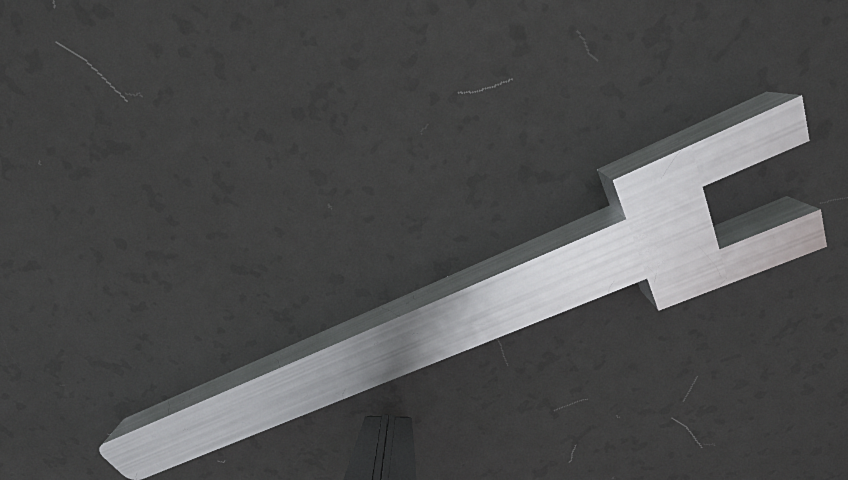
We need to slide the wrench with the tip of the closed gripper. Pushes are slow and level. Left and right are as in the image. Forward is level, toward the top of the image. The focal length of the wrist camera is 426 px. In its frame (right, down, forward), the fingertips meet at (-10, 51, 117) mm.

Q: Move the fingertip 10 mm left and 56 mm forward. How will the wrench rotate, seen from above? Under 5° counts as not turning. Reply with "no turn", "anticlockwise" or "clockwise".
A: clockwise

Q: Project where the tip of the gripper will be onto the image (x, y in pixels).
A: (337, 236)
